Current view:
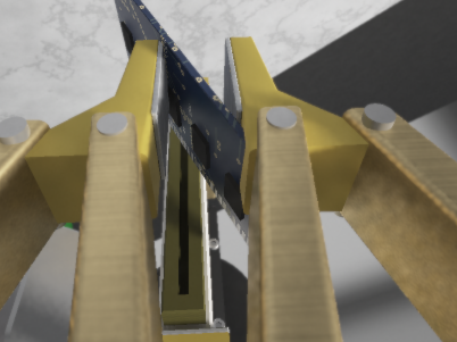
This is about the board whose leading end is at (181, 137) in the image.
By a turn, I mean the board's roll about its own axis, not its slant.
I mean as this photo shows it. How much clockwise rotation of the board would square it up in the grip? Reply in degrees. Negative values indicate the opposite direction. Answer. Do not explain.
28
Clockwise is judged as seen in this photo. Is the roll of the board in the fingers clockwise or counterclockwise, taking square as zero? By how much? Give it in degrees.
28° counterclockwise
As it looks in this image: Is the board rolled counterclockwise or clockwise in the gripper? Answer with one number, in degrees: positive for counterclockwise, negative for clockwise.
28
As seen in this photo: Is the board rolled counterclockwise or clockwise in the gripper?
counterclockwise
